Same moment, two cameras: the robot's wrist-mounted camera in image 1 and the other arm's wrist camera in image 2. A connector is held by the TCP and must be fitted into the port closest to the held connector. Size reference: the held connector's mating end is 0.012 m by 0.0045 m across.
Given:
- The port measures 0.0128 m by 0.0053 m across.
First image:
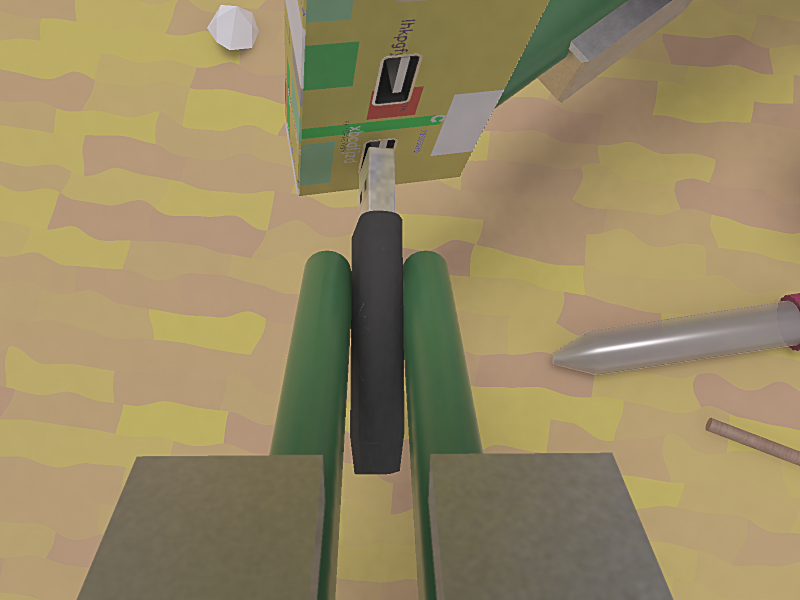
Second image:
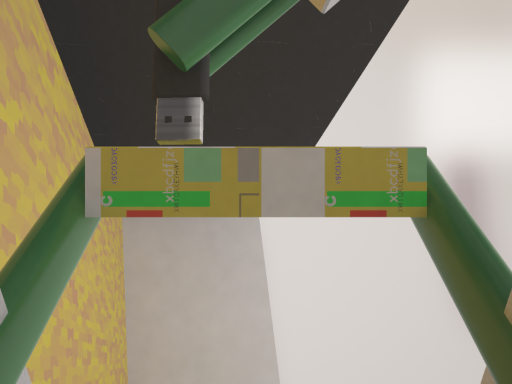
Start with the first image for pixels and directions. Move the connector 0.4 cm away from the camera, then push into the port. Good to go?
Not yet. Tilt the connector's tail end 10° right and 2° away from the camera, pivoting on its leading end. Twist it 3° counterclockwise, as seen from its tail end. Then make that move, and push it straight in.
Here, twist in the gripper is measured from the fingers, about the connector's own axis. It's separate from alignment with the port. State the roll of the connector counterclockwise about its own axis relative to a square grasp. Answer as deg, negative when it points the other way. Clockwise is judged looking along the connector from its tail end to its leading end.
-9
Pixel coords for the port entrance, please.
(377, 157)
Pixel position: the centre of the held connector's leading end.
(376, 162)
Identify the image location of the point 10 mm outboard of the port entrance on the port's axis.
(387, 207)
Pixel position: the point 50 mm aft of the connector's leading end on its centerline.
(376, 451)
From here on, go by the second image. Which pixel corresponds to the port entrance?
(163, 153)
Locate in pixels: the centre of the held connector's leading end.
(179, 142)
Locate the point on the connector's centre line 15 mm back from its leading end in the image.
(180, 89)
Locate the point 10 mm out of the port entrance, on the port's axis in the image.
(163, 115)
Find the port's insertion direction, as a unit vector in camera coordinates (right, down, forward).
[0.00, 1.00, 0.00]
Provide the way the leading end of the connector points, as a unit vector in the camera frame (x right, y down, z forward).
[0.00, 0.98, -0.18]
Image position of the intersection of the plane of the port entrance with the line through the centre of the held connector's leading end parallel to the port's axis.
(179, 153)
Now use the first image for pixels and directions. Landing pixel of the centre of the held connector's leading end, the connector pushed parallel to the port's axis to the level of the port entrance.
(373, 147)
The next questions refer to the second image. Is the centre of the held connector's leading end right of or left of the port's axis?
right
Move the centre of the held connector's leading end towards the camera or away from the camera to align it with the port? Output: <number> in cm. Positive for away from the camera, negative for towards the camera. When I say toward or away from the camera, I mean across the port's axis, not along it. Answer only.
0.0
